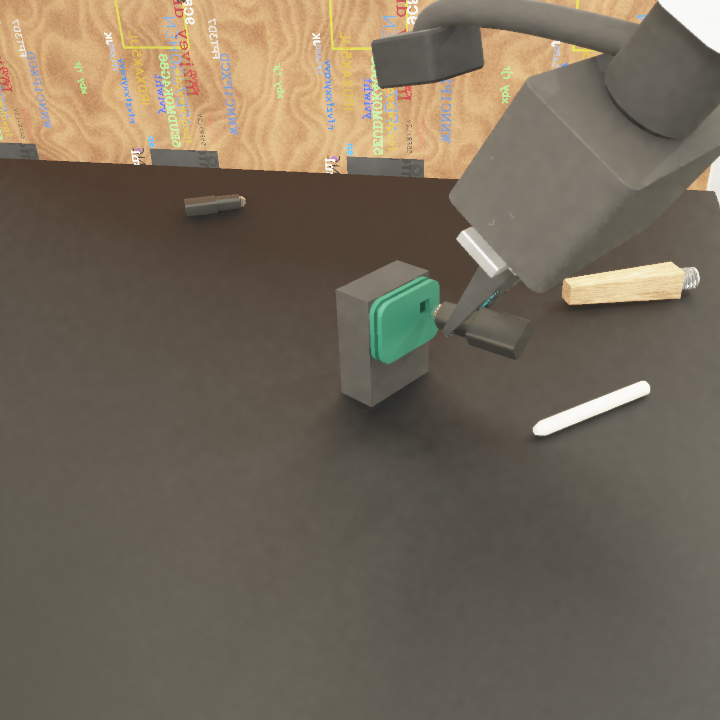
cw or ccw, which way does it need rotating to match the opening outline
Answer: cw
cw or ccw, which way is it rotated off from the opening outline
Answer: ccw
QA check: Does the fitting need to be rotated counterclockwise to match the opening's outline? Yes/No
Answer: No
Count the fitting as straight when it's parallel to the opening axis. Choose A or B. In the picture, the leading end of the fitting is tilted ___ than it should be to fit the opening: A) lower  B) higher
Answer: A
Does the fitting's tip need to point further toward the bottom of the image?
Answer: No
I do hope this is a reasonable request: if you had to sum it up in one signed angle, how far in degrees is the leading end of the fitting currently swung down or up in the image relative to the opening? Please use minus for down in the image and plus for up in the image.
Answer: -2°
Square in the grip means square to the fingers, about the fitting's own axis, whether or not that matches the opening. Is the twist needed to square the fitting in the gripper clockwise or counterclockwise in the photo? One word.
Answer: clockwise
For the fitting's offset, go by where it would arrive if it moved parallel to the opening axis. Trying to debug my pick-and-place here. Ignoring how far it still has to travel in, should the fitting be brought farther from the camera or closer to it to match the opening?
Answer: Closer
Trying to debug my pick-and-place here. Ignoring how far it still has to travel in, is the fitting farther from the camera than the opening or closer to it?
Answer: Farther
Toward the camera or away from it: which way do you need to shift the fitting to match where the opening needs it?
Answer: Toward
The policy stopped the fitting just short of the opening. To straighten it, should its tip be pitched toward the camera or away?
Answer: Its tip should be pitched away from the camera.
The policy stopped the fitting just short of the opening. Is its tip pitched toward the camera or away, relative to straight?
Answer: Its tip is pitched toward the camera.
